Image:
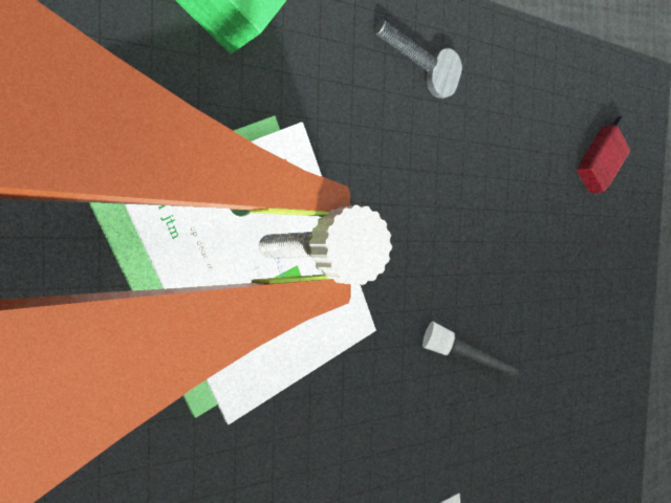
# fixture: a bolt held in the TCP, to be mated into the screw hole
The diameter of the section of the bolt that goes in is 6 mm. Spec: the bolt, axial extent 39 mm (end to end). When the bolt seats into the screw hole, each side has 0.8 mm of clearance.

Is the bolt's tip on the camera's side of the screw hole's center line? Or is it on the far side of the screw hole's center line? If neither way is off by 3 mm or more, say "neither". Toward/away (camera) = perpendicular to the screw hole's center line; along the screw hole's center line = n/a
neither
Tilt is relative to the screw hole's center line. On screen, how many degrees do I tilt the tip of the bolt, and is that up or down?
3°, up
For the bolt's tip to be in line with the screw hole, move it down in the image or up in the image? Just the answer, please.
Up
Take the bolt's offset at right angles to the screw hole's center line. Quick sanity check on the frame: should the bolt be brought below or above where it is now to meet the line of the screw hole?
Above
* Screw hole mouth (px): (241, 203)
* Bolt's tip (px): (269, 246)
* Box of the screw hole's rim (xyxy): [228, 189, 254, 216]
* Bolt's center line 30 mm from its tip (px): (333, 245)
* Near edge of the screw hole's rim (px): (228, 202)
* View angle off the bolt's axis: 25 deg
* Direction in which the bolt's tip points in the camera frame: [-0.53, -0.01, 0.85]
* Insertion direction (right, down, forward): [-0.52, -0.07, 0.85]
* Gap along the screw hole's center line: 18.0 mm
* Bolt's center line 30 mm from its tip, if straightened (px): (332, 254)
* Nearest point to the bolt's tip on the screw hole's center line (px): (268, 201)
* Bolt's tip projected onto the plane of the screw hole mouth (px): (241, 242)
